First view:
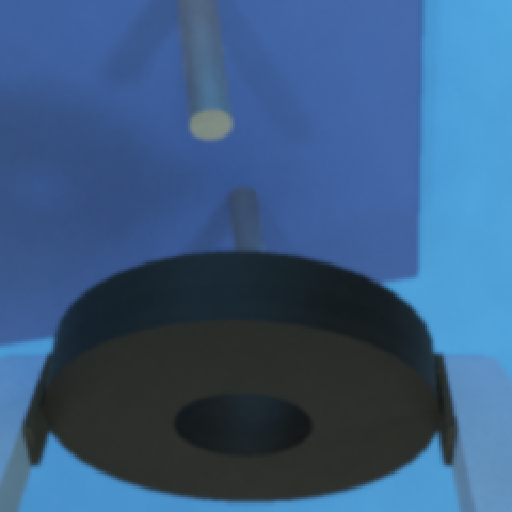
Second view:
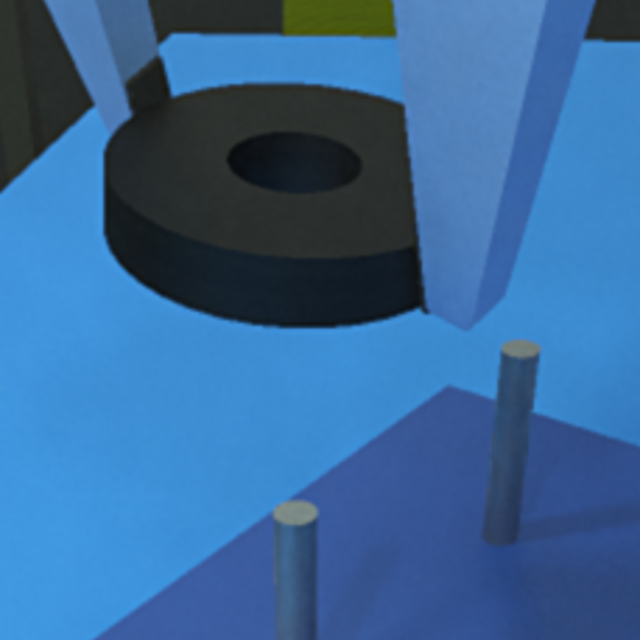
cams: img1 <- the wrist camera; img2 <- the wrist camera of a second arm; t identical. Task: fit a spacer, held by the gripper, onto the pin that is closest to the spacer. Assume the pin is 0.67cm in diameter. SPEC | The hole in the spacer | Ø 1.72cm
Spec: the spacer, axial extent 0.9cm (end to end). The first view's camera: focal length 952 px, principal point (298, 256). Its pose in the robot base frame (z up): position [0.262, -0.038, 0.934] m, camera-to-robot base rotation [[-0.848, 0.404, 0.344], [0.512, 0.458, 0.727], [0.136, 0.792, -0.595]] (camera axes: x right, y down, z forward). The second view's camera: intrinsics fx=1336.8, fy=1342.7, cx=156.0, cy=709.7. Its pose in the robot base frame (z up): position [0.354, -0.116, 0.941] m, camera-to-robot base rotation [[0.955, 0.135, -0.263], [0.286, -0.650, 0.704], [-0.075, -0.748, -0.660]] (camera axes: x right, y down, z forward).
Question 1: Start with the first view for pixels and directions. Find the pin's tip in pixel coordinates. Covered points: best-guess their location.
(211, 125)
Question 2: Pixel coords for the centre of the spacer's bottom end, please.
(245, 361)
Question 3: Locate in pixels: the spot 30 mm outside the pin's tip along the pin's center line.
(228, 279)
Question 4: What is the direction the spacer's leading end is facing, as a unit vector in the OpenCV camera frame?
[0.00, -0.80, 0.60]
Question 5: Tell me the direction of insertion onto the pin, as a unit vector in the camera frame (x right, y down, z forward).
[-0.14, -0.79, 0.60]
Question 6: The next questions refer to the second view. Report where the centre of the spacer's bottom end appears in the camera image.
(287, 230)
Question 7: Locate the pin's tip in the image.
(295, 512)
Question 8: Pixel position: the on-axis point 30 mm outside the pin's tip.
(293, 327)
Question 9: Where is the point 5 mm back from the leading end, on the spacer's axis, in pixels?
(291, 193)
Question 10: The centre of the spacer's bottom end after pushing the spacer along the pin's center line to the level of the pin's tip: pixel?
(290, 510)
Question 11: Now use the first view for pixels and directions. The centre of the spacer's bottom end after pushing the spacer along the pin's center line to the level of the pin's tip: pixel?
(217, 124)
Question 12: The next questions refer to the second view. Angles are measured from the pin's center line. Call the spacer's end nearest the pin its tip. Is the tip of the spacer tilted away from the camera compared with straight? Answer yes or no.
yes
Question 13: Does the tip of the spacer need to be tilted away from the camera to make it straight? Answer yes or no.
no
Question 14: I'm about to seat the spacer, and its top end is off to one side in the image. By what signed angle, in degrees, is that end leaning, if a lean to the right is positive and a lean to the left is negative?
6°
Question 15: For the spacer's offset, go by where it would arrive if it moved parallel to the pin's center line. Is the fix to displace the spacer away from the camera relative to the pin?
No
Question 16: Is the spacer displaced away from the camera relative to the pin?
Yes
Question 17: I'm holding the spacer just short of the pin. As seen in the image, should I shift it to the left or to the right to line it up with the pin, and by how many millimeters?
To the right, 0.7 mm
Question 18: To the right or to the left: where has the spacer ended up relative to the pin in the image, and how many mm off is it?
To the left, 0.7 mm
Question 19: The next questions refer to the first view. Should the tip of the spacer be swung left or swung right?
It should be swung left.
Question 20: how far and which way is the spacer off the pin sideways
1.0 mm right
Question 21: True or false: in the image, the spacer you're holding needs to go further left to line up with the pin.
True
